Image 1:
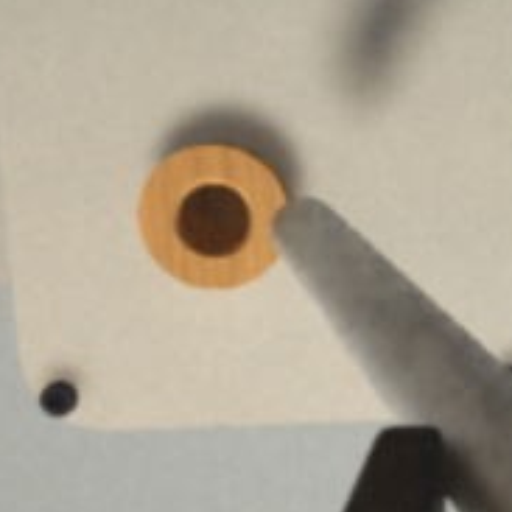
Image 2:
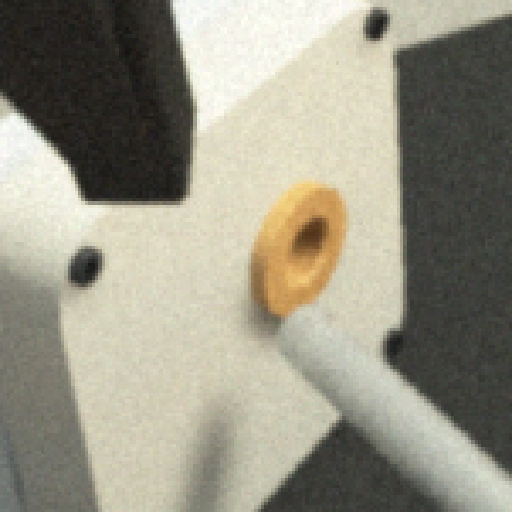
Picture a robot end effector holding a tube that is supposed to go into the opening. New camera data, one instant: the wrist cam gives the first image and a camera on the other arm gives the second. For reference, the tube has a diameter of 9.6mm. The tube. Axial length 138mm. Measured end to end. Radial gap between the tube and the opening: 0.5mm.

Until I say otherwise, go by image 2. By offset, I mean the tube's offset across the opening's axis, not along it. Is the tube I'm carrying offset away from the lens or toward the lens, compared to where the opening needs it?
It's offset toward the lens.
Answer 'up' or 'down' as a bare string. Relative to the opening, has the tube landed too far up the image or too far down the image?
down
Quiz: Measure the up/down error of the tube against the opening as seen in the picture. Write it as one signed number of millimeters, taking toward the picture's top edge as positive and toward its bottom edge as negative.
-11.4 mm
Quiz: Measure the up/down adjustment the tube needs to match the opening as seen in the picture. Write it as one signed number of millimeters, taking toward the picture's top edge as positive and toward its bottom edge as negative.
+11.4 mm
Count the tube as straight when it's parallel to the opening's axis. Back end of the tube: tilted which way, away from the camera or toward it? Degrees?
Toward the camera, 13°
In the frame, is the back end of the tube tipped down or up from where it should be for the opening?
down
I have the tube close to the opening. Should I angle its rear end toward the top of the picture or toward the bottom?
Top
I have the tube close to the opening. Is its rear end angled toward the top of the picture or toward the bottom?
Bottom
